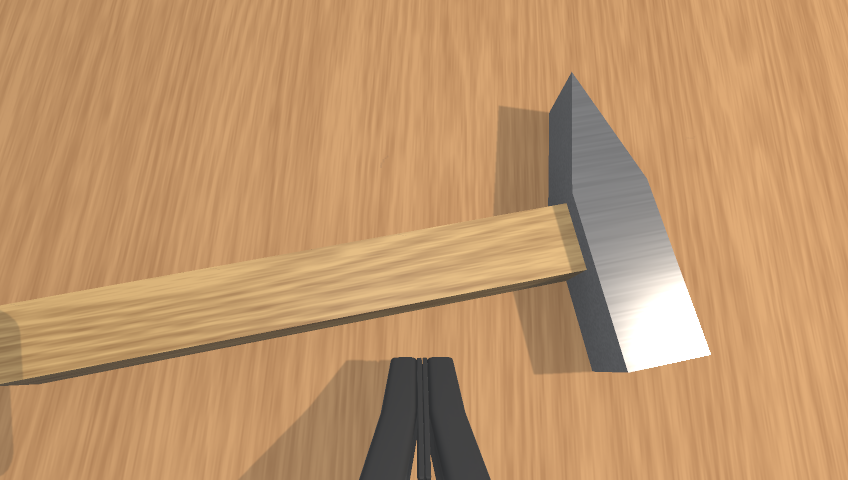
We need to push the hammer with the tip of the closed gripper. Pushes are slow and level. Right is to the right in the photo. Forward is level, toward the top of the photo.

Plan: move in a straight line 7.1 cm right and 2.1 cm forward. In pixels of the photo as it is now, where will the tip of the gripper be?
(650, 303)

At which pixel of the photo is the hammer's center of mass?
(575, 249)

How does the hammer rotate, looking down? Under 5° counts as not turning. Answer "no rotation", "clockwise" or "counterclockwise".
counterclockwise
